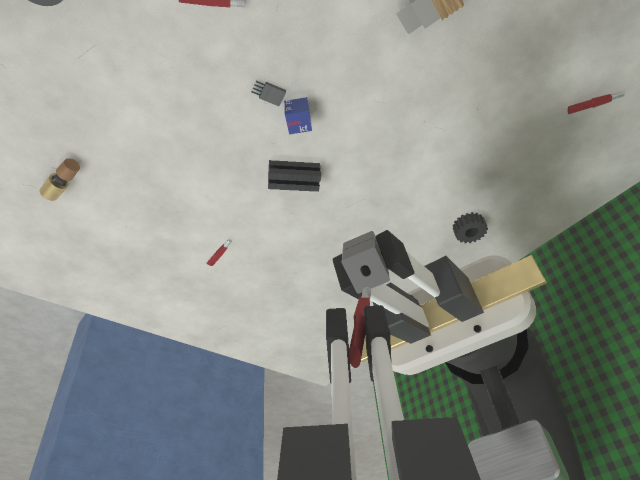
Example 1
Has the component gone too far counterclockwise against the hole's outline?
No
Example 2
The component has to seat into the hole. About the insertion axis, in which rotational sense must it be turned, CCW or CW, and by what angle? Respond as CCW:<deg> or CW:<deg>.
CCW:21
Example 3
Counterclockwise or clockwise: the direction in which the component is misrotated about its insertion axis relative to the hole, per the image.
clockwise
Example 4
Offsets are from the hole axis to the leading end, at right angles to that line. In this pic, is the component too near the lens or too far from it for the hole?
Too far
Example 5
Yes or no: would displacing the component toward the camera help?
Yes
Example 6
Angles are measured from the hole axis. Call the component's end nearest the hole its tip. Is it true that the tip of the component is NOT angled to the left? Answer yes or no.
yes
